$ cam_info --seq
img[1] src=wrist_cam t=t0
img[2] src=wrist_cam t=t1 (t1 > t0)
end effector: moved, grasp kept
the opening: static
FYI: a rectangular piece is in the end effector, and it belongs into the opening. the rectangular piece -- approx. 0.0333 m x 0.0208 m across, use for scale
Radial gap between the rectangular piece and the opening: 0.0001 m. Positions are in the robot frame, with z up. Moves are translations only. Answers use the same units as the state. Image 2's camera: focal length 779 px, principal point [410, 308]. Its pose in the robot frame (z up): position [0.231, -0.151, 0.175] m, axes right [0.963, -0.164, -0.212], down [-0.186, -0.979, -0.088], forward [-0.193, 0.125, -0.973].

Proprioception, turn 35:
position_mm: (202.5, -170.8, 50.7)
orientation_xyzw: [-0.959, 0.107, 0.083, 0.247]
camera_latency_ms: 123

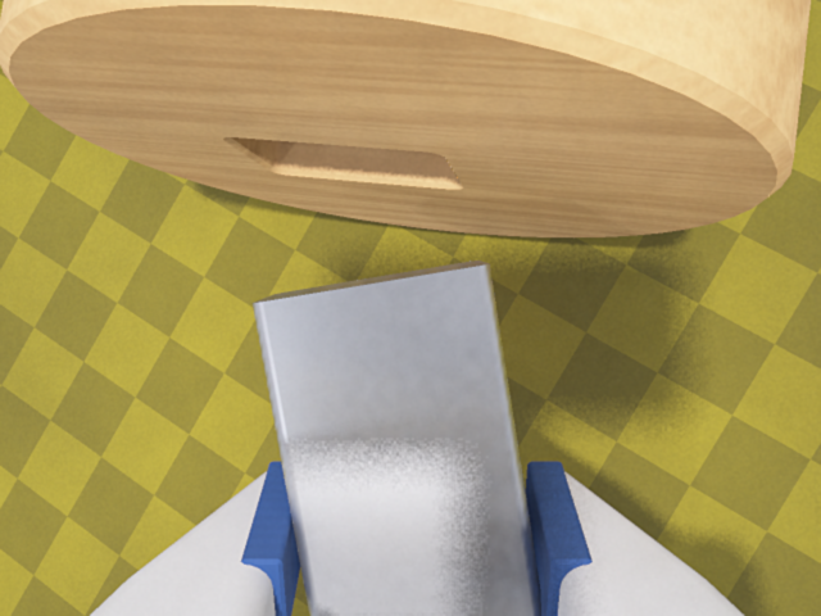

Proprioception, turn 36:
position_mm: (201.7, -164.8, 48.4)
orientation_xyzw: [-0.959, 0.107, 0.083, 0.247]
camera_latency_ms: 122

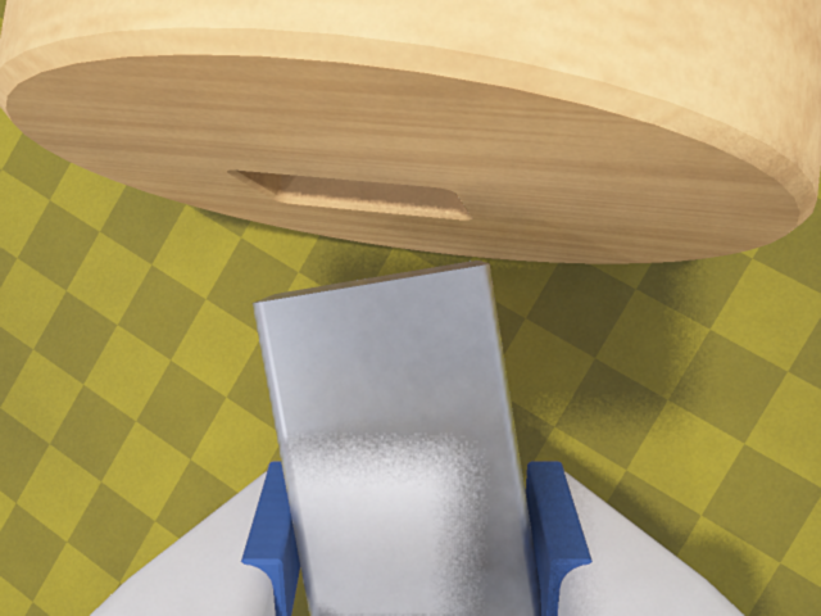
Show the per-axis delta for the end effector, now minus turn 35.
(-0.8, 6.0, -2.3)
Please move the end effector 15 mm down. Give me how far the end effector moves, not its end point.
(0.0, 0.0, -15.0)
